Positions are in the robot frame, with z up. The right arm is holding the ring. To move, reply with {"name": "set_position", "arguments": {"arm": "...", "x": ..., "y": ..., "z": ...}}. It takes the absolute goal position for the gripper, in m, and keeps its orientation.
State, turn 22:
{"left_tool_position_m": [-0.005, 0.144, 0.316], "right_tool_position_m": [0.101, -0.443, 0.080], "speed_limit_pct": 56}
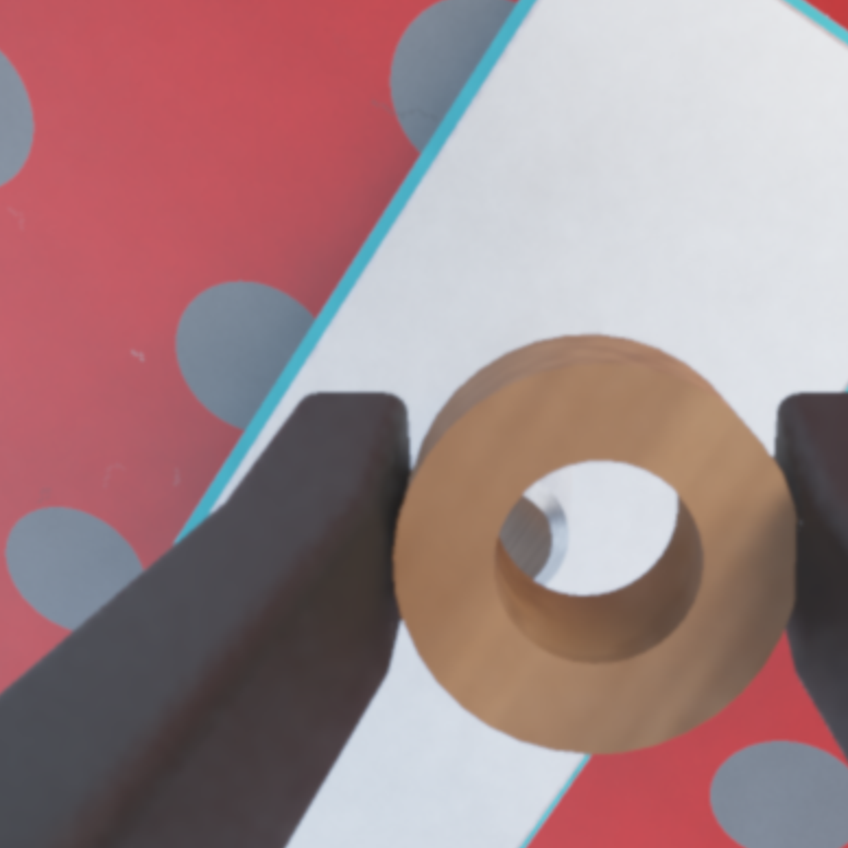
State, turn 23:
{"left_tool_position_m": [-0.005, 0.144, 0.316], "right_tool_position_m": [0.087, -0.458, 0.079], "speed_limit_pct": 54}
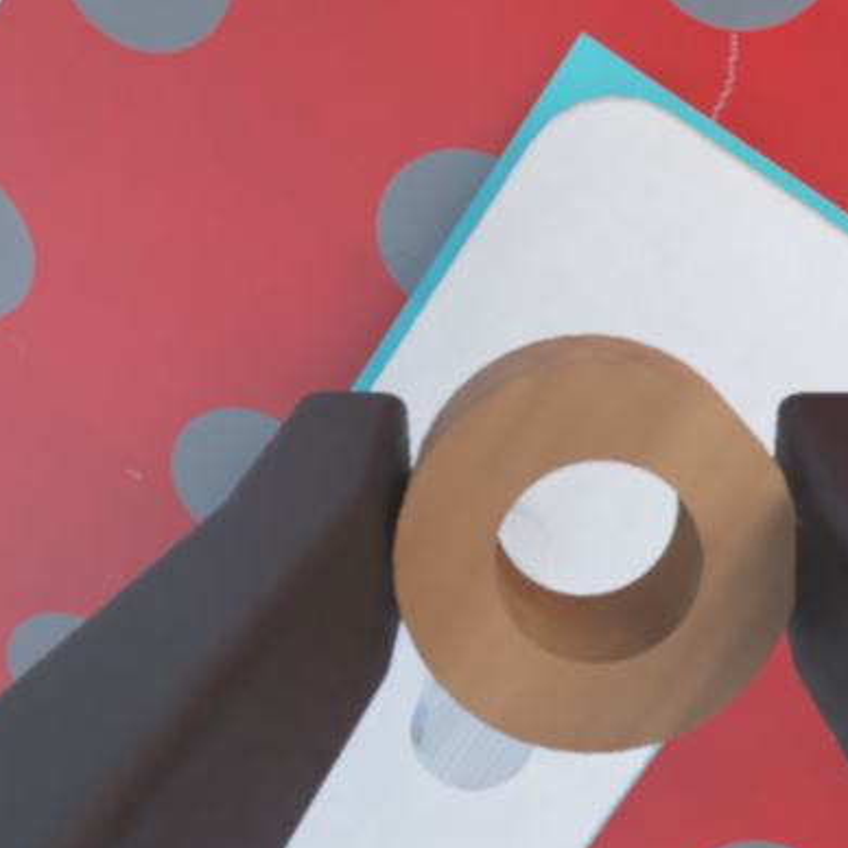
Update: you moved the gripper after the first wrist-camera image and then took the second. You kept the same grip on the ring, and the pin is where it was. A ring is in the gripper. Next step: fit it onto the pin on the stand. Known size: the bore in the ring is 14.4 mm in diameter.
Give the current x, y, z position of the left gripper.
[-0.005, 0.144, 0.316]

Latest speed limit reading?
54%
